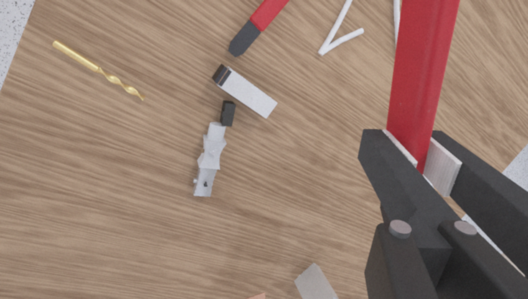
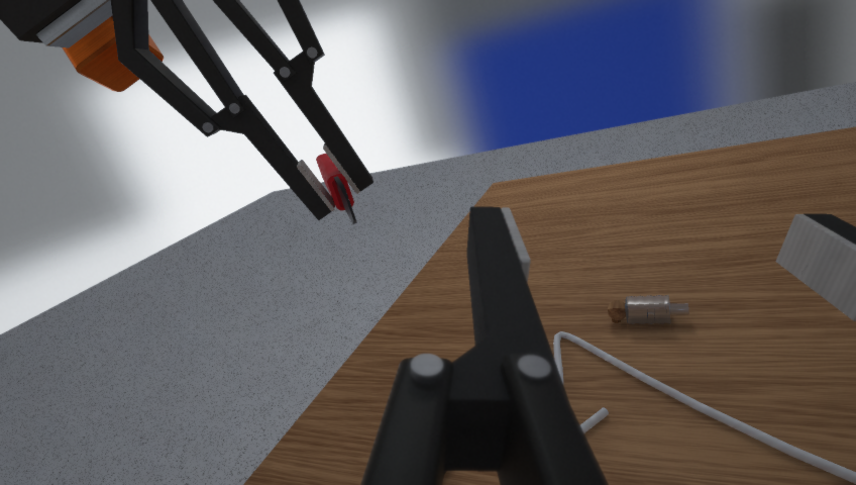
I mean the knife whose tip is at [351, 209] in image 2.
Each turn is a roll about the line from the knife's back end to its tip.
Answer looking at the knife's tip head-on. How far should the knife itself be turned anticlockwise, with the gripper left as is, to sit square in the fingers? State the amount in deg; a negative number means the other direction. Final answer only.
+18
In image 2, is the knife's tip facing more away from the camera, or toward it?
Toward
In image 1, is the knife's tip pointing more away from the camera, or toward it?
Away
